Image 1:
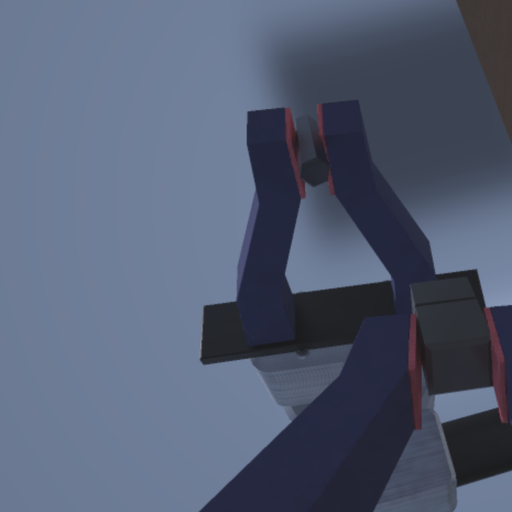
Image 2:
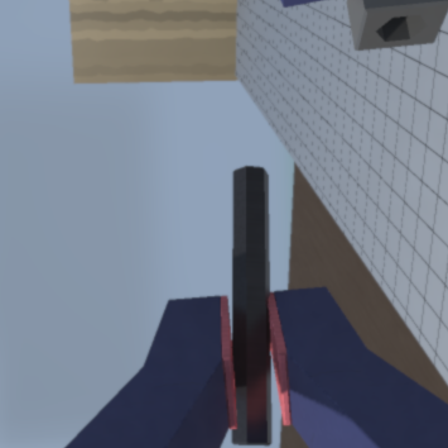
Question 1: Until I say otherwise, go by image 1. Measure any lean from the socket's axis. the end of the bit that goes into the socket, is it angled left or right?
right
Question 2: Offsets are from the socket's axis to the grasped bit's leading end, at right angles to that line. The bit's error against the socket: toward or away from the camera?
Toward
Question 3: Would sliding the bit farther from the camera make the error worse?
No
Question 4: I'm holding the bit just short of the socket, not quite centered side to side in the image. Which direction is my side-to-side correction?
Rightward.
